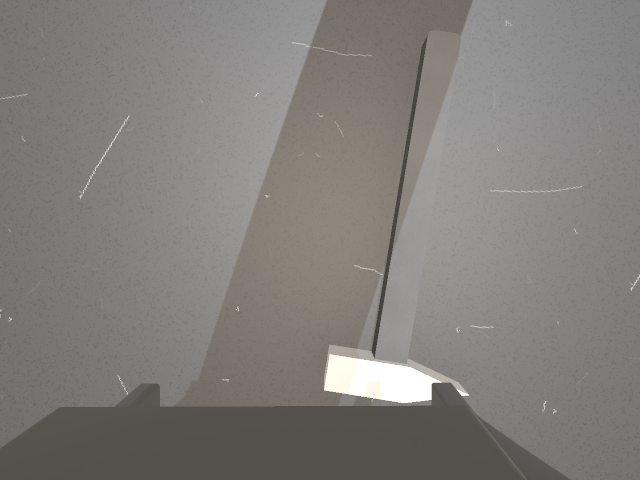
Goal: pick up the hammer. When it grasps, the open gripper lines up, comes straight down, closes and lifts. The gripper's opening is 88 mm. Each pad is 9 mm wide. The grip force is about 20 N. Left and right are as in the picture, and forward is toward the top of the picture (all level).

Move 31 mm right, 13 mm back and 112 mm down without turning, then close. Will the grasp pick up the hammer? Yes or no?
Yes

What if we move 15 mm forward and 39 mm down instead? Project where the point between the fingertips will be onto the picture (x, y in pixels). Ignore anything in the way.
(301, 327)

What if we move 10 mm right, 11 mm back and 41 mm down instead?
(326, 388)

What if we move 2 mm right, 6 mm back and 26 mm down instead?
(304, 390)

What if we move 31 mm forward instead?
(295, 306)

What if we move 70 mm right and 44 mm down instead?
(468, 360)

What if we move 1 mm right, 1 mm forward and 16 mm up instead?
(294, 417)
